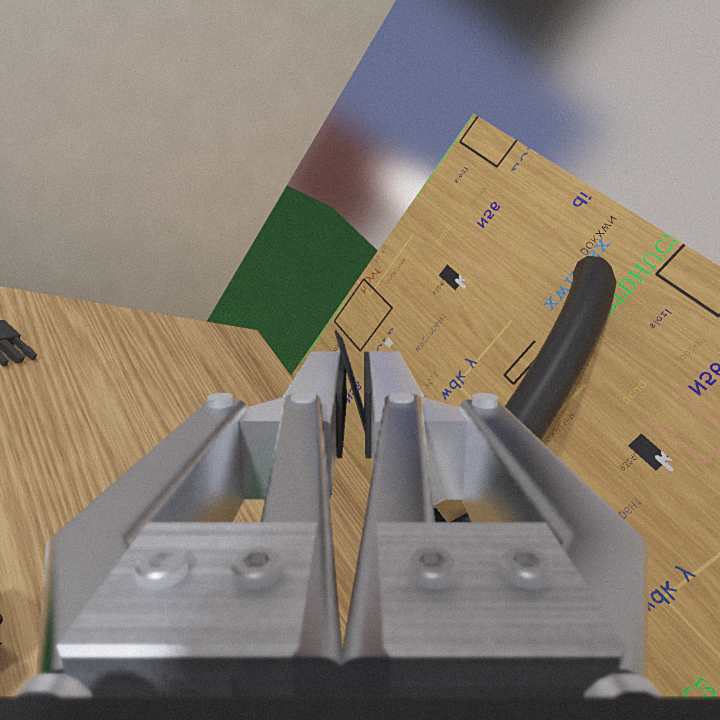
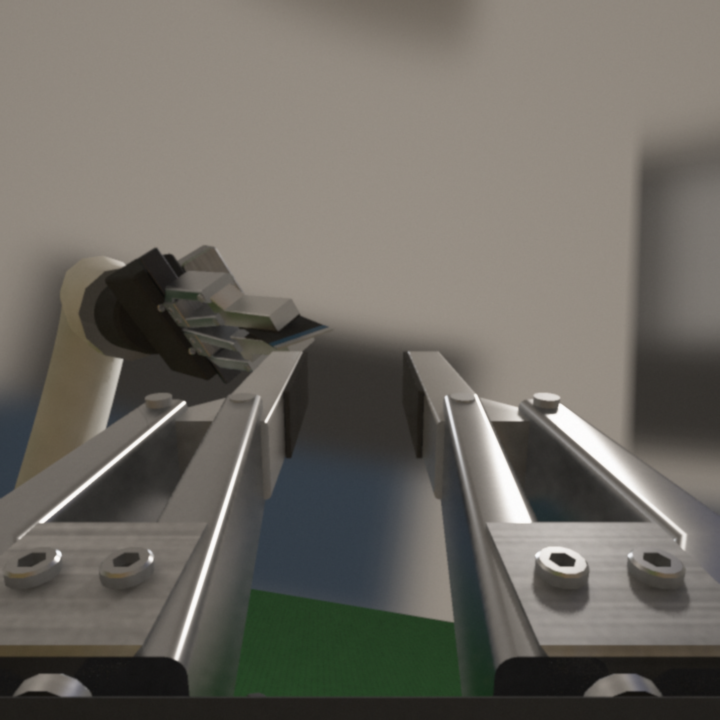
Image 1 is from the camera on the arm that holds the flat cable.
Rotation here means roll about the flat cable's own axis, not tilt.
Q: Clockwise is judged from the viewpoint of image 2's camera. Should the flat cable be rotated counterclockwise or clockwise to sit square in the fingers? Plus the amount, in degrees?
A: 17 degrees counterclockwise
